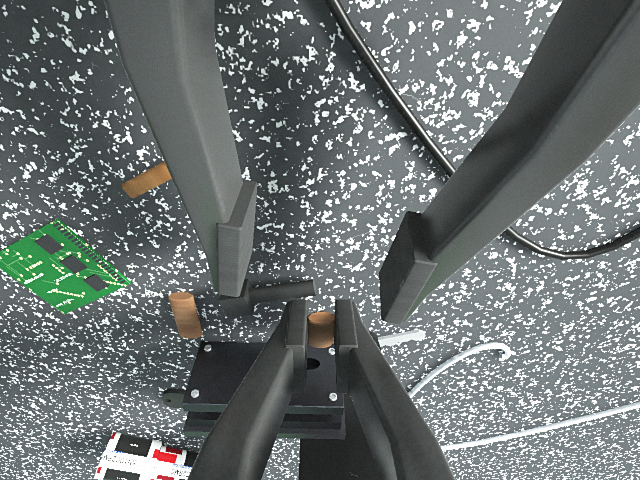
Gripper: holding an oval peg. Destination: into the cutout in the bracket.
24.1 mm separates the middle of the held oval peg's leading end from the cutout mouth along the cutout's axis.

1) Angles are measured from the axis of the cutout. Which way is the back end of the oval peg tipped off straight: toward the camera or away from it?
The back end is tipped toward the camera.
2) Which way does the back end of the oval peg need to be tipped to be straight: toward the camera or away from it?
The back end needs to be tipped away from the camera.
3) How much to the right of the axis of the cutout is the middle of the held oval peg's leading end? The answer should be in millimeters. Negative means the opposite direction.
6
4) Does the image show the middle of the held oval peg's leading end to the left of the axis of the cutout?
no
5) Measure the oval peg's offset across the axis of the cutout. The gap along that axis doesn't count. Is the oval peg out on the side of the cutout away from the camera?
No
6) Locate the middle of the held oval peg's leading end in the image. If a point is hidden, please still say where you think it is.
(320, 342)
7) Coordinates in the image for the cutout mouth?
(307, 363)
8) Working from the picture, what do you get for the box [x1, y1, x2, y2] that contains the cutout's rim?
[295, 357, 319, 369]
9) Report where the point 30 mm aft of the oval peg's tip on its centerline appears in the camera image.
(321, 319)
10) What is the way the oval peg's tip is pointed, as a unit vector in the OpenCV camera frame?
[-0.02, 0.55, 0.83]
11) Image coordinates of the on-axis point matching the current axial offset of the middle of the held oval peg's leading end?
(308, 336)
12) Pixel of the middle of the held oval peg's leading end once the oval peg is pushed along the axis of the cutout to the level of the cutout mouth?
(318, 369)
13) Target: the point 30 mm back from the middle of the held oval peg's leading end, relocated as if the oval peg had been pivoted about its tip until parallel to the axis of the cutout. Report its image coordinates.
(323, 301)
